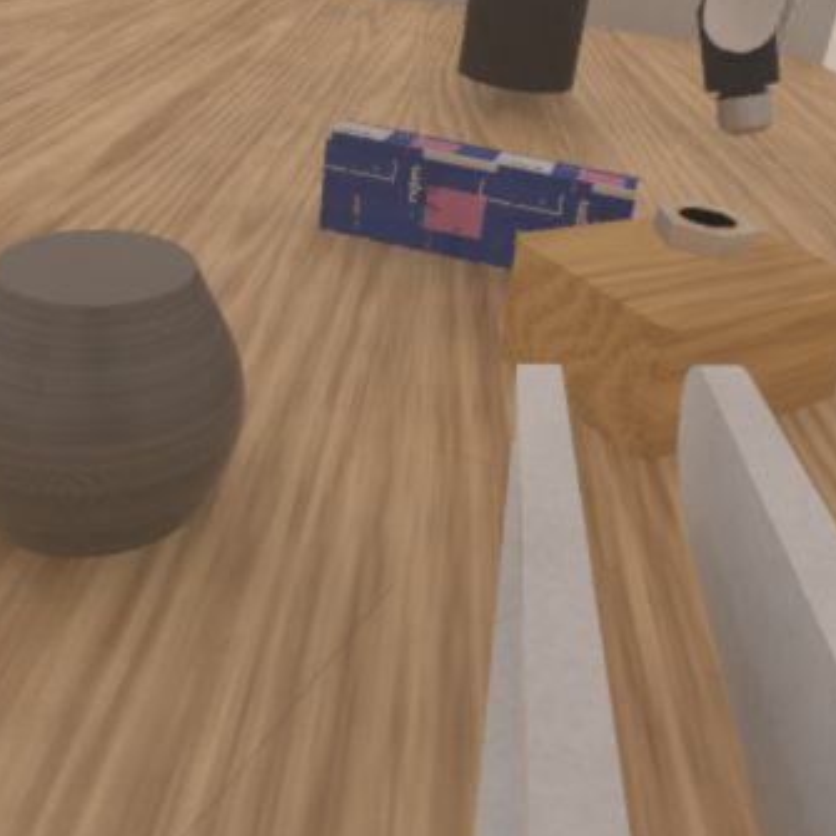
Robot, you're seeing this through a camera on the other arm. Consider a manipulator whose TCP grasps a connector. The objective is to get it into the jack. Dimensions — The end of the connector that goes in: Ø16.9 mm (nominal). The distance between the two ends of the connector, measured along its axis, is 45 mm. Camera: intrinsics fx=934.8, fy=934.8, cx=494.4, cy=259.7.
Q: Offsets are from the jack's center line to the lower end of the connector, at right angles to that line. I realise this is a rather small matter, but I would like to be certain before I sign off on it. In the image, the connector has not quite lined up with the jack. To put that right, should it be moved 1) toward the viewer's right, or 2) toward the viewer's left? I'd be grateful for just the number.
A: 2
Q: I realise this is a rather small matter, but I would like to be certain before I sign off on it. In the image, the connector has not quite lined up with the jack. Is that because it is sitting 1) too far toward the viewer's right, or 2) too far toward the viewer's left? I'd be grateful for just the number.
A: 1
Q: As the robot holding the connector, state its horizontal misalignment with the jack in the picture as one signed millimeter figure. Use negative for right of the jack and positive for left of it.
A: -5.0 mm
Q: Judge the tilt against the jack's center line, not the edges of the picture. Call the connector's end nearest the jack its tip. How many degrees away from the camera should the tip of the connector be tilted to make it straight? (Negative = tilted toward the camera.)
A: 5°
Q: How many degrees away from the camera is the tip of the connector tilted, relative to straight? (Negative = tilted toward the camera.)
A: -5°
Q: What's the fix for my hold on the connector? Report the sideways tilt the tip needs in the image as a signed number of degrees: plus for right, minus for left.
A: -19°
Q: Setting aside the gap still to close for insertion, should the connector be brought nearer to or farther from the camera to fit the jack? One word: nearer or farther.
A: nearer
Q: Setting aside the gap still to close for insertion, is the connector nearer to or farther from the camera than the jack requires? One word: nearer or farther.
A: farther
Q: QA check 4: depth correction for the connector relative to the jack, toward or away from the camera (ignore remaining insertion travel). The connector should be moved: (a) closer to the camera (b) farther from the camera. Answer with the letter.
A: a
